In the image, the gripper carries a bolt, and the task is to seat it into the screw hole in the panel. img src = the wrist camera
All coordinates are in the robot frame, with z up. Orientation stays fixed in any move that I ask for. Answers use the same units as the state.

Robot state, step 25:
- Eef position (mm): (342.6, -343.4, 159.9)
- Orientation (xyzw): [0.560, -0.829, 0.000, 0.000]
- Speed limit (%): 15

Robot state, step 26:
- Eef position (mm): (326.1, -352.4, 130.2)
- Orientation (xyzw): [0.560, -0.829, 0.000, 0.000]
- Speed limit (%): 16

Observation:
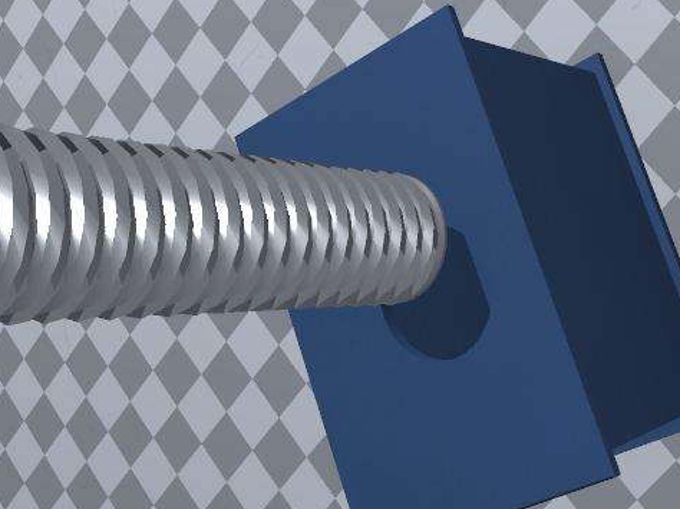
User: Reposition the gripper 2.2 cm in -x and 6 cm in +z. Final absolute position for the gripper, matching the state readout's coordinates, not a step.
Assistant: (304.1, -352.4, 190.2)
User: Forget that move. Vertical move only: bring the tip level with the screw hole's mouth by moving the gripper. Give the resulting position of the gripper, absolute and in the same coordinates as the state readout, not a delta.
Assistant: (326.1, -352.4, 123.6)
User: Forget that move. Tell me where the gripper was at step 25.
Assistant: (342.6, -343.4, 159.9)
